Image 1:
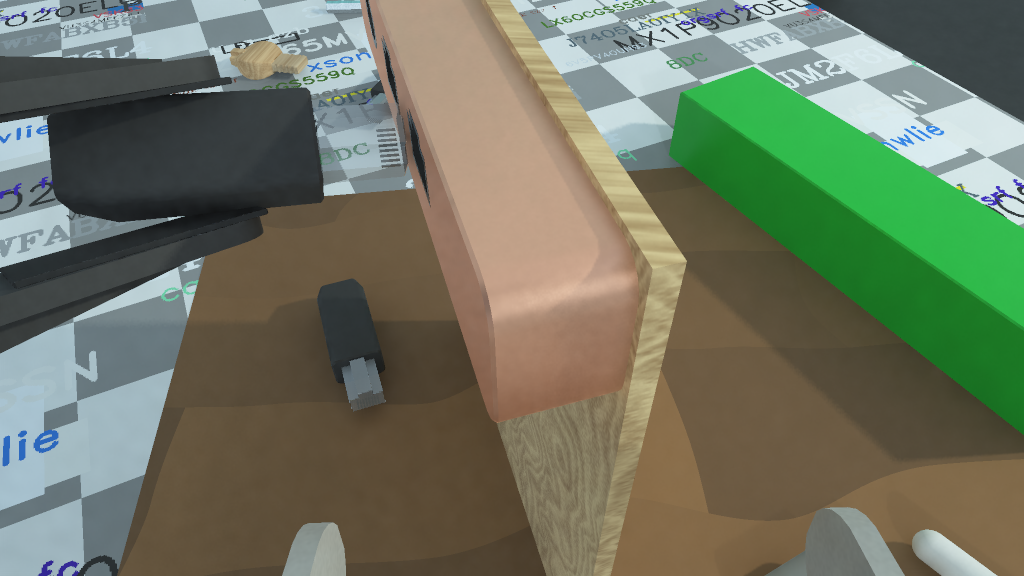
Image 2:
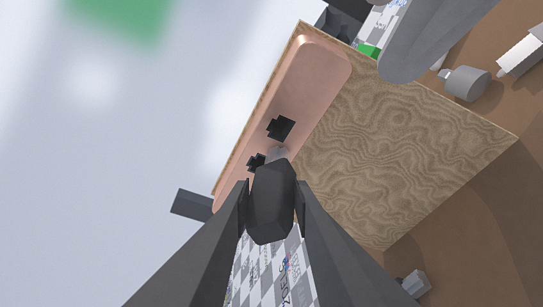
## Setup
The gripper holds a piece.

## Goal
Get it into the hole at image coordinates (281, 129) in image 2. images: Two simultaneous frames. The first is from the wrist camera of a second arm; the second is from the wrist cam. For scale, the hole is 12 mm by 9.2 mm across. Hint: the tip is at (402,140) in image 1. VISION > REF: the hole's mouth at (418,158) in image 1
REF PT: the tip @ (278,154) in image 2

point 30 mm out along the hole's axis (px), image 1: (226,193)
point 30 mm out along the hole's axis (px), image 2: (283,166)
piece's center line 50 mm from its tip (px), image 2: (268,224)
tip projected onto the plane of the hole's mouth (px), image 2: (278,153)
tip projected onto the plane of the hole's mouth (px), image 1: (406,139)
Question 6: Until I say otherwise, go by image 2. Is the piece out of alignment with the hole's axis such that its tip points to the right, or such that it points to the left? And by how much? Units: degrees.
right, 6 degrees
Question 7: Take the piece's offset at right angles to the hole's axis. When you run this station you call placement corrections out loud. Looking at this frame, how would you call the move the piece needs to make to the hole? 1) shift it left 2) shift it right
2
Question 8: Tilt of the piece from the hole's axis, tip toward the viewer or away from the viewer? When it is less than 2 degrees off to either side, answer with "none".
away
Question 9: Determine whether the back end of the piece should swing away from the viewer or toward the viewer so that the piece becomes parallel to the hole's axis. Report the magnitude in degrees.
away, 3 degrees
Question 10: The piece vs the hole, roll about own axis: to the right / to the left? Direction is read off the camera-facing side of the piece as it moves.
right
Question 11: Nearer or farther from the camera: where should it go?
nearer
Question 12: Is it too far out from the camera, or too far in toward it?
Too far out from the camera, 15.7 mm.
